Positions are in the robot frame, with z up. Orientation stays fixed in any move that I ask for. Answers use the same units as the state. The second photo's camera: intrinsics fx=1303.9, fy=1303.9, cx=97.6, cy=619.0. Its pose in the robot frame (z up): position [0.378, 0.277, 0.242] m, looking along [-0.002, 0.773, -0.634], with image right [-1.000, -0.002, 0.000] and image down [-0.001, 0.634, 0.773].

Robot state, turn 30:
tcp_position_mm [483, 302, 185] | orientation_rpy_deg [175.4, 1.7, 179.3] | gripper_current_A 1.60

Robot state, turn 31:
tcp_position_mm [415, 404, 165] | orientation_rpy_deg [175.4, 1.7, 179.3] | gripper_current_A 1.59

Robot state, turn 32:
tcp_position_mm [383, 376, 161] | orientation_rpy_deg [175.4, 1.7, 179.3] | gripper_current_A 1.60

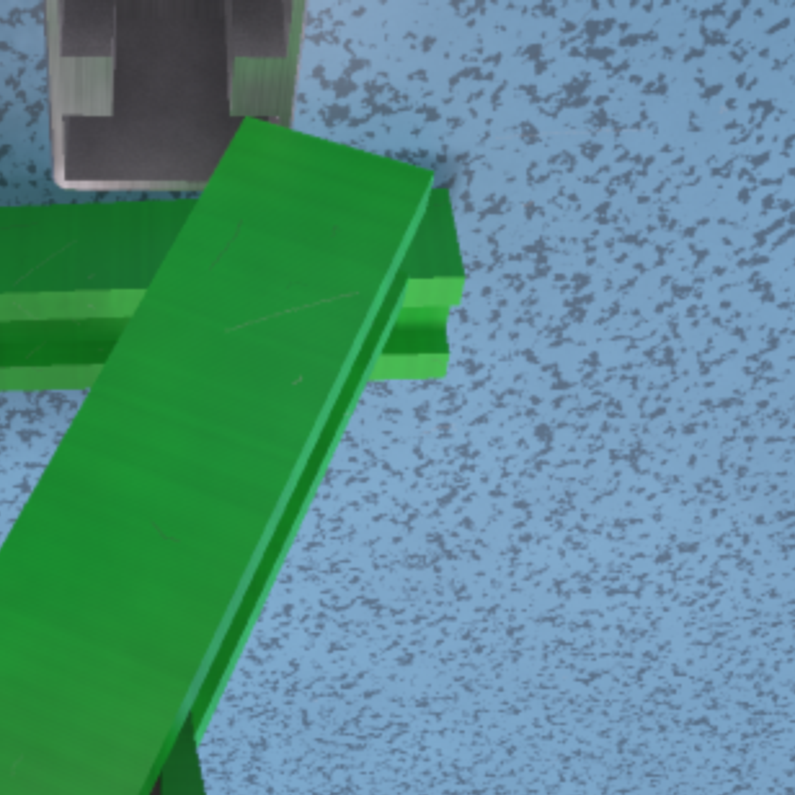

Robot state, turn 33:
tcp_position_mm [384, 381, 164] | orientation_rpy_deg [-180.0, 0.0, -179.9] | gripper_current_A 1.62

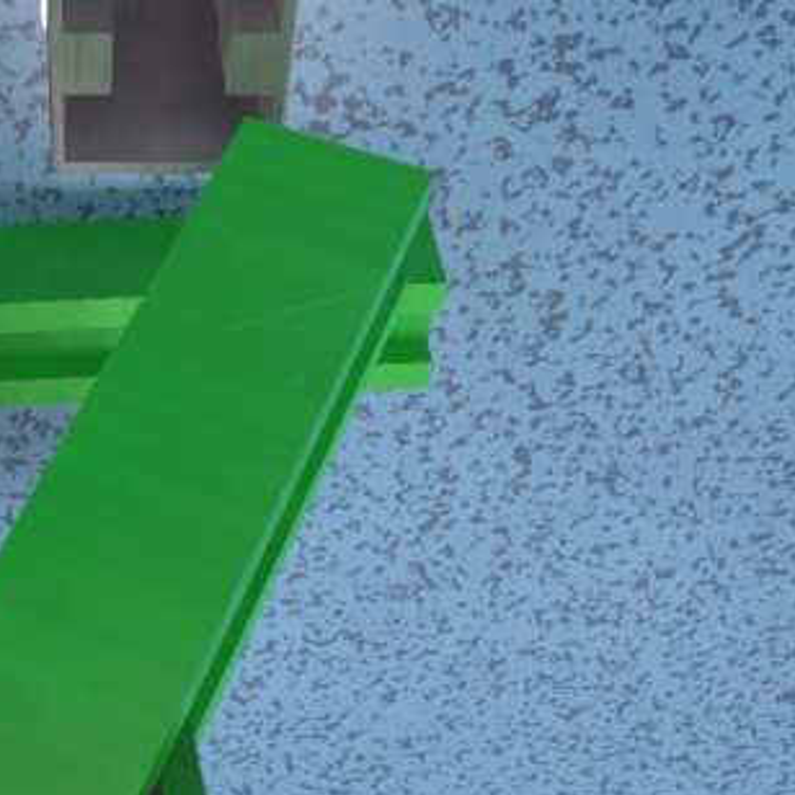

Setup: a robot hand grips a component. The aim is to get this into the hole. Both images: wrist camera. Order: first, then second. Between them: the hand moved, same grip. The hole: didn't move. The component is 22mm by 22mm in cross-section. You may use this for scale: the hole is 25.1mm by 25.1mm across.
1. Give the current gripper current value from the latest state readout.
1.62 A

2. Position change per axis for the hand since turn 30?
[-99, 79, -21]

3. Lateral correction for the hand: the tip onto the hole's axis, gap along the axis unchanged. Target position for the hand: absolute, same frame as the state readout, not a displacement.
[403, 369, 164]

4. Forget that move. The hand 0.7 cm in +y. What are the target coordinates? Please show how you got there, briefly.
Now at [384, 381, 164]
Move by [0, 7, 0]
x: 384 + 0 = 384
y: 381 + 7 = 388
z: 164 + 0 = 164
So: [384, 388, 164]
